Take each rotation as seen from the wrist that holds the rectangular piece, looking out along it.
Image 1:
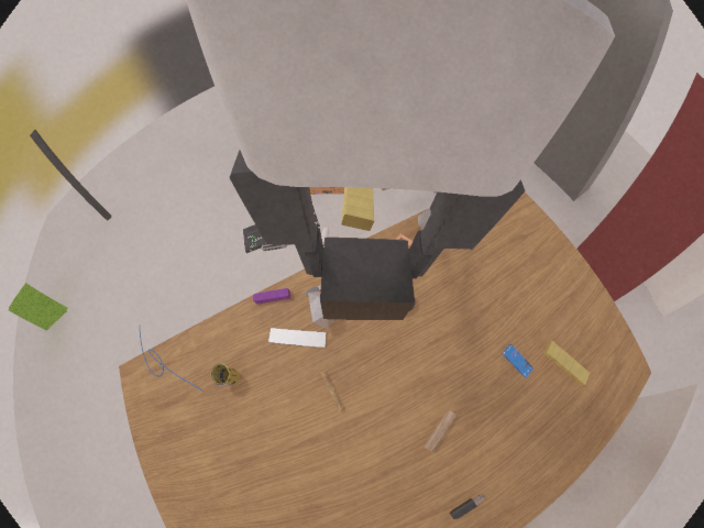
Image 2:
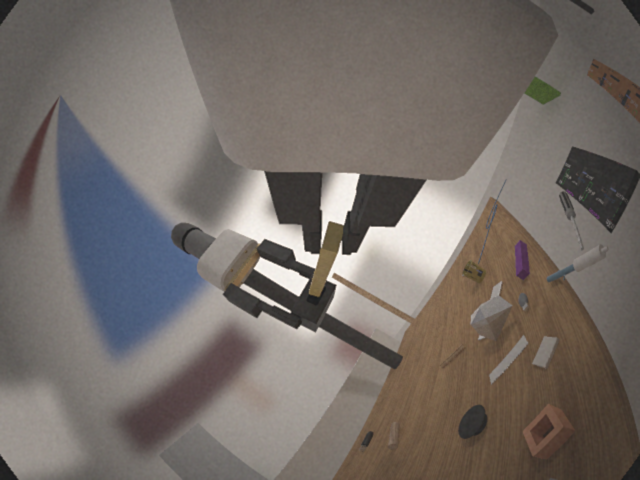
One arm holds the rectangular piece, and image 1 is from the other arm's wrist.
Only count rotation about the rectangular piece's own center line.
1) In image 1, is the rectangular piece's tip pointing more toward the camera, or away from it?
toward
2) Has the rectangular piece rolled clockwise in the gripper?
yes
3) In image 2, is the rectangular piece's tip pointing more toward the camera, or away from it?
away
